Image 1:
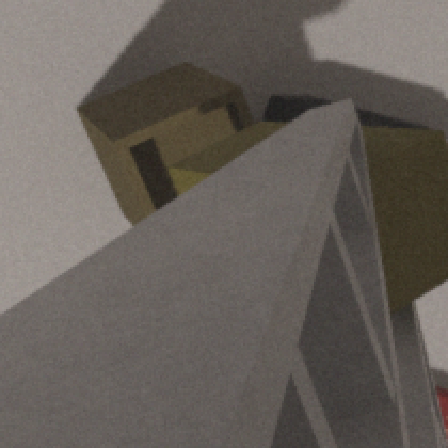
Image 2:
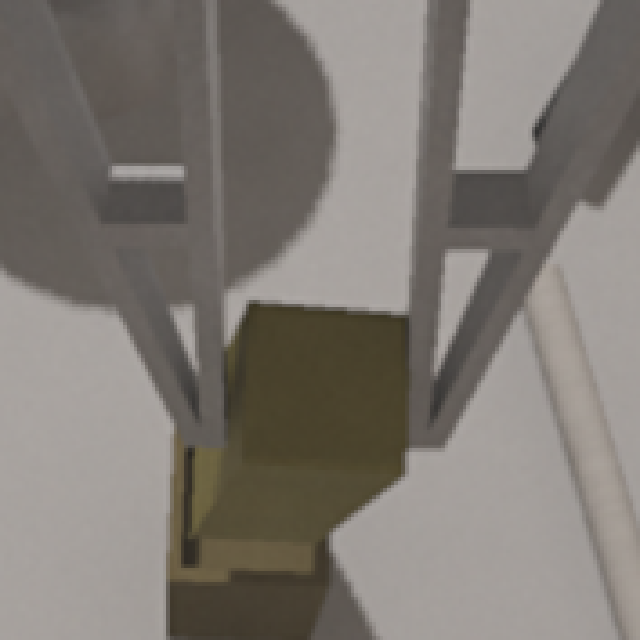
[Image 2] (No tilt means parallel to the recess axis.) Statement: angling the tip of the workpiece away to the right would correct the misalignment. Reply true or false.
true
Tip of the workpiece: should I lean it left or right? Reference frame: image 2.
Right.
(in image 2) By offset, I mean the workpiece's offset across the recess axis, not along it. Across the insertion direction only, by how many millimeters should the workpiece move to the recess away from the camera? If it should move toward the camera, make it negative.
+0.8 mm
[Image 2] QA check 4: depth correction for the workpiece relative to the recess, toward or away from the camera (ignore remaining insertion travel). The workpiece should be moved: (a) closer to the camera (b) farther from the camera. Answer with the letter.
b
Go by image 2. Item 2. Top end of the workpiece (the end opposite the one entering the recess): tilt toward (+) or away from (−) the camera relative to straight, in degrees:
7.8°
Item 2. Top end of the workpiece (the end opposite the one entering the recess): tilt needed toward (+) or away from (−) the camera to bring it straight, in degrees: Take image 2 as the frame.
-7.8°
